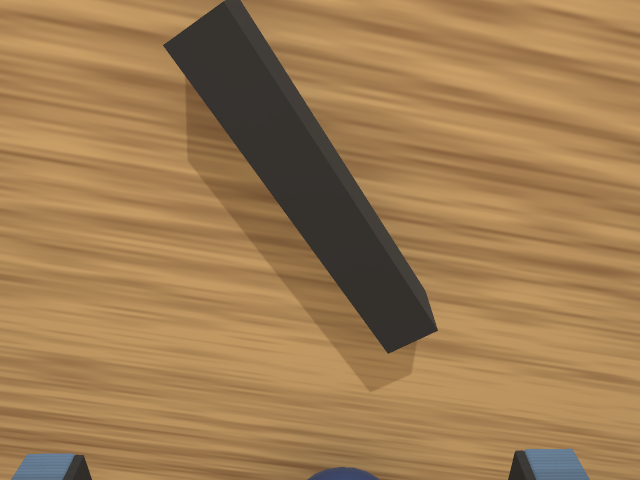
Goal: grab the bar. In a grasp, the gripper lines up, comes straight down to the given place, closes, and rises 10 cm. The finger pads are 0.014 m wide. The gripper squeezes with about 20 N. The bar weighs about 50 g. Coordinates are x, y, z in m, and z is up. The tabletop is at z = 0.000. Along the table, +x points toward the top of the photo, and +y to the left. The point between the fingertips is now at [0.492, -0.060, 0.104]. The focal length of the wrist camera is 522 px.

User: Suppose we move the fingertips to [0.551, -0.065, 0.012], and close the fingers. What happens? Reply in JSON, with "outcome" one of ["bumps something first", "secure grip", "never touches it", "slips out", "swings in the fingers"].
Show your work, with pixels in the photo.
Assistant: Open fingertips: [191, 50] and [457, 46]
Their height above the table: 0.012 m
Way in: a finger hits the bar at [177, 34].
Answer: {"outcome": "bumps something first"}
